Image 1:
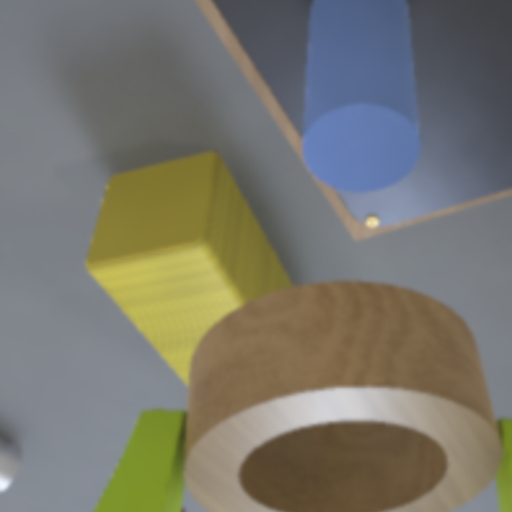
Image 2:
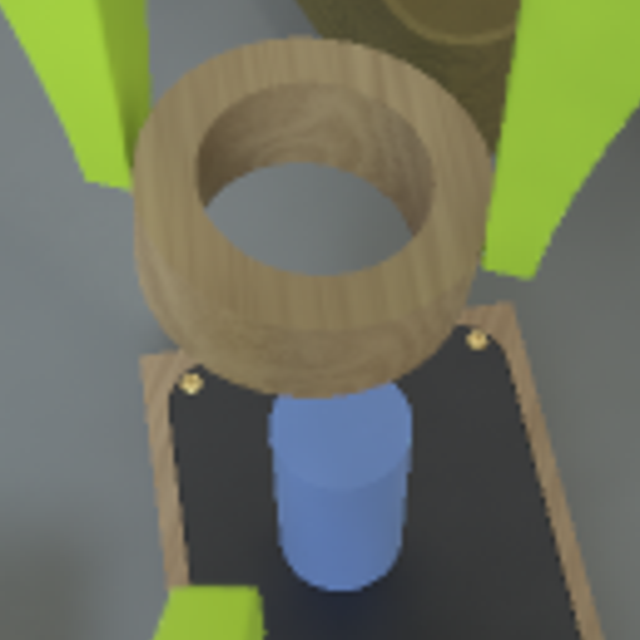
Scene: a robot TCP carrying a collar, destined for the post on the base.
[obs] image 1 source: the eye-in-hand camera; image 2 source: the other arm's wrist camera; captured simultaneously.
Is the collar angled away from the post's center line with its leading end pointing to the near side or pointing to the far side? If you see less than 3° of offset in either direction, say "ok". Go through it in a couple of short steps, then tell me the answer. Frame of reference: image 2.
If it were straight, the collar would be seen about 33° from end-on
It's seen about 34° from end-on
Its rear end leans 34 - 33 = 1° to the far side, so its leading end points to the near side
So: ok

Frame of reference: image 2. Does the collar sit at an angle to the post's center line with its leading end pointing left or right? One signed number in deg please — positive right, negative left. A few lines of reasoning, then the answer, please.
Leading end at (305,251)
10 mm back along its center line: (311,209)
If it were straight, that would be at (303,209)
The difference has a component of 7.5 px right
At about 7.68 px/mm, that's 7.5 / 7.68 = 1.0 mm
Its rear end leans asin(1.0 / 10) = 6° that way, so its leading end points left
So: -6

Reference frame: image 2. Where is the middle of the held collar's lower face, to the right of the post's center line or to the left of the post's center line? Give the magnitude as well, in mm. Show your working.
Leading end at (305,251), post at (341,424)
Gap along the axis ≈ 52.0 mm
Pushed straight on, it lands at (311,420)
Its miss has a component of 29.2 px left
Scale that way ≈ 6.01 px/mm
Offset = 29.2 / 6.01 = 4.9 mm
So: Left, 4.9 mm
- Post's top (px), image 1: (361,150)
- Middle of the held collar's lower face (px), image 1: (333,372)
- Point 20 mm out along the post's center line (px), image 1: (362,223)
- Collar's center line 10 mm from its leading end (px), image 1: (338,428)
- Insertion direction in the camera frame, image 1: [0.05, -0.77, 0.64]
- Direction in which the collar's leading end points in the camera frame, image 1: [-0.04, -0.74, 0.67]
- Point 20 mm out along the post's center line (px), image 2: (341,367)
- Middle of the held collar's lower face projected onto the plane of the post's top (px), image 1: (336,153)
